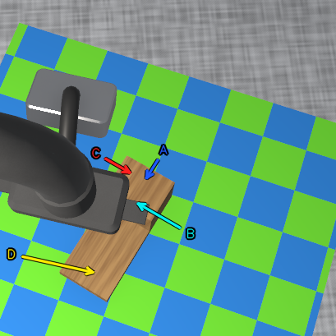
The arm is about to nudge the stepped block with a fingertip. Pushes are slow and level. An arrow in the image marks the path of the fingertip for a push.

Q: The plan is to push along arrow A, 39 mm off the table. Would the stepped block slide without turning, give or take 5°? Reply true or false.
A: true
